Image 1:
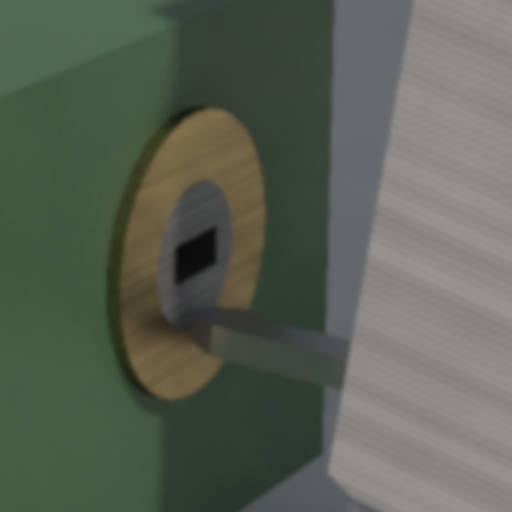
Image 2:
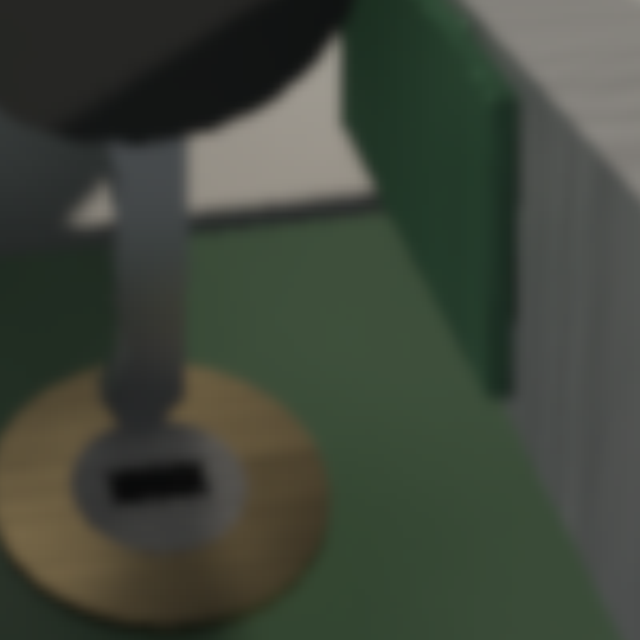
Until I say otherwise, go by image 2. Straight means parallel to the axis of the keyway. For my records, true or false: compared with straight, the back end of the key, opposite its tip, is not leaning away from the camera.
False

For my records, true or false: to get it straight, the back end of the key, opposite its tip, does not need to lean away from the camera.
True

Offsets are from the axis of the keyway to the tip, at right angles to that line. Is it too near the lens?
No

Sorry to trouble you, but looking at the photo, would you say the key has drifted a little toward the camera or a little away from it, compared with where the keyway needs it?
away

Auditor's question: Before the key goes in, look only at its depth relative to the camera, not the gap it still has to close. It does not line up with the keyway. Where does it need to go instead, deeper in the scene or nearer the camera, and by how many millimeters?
Nearer the camera, 6 mm

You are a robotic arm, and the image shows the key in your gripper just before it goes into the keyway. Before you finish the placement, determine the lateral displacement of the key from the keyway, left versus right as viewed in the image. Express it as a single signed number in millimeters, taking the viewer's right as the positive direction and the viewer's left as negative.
-1 mm

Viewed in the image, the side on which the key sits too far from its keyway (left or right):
Left

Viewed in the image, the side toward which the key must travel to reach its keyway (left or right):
Right
